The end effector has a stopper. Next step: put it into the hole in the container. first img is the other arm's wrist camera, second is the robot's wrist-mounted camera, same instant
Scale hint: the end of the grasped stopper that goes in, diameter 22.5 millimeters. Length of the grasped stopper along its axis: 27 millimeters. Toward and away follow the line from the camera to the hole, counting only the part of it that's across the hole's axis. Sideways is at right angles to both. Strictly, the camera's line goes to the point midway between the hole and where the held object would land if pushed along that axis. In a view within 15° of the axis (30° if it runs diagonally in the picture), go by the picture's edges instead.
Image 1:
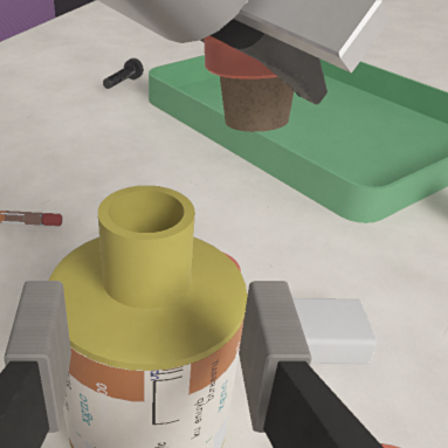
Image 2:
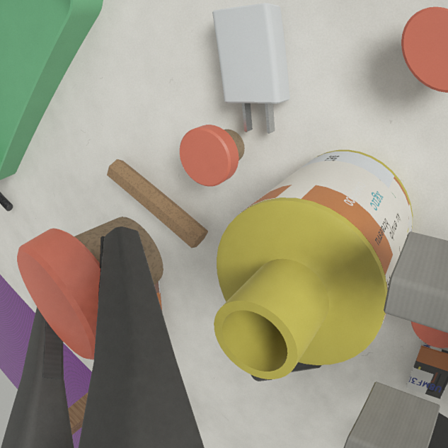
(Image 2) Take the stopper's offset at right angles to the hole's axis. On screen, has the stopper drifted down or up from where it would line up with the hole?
Up
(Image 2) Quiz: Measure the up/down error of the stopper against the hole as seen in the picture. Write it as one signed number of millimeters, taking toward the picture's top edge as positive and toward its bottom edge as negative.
+40.9 mm
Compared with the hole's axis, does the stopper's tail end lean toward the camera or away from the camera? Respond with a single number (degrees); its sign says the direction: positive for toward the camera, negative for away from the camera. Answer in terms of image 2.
-7.9
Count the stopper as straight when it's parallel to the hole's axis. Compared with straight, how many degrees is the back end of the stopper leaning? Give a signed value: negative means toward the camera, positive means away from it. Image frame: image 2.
+7.9°
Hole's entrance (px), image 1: (146, 210)
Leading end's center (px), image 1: (256, 121)
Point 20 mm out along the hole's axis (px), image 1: (146, 150)
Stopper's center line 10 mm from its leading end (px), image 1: (257, 88)
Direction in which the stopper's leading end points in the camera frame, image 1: [0.09, 0.83, 0.55]
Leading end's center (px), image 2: (136, 250)
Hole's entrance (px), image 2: (253, 342)
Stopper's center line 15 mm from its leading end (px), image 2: (91, 280)
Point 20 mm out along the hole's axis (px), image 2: (217, 385)
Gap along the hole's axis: 17.5 mm
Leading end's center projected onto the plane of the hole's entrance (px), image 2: (177, 223)
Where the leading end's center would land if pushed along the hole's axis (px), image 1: (249, 170)
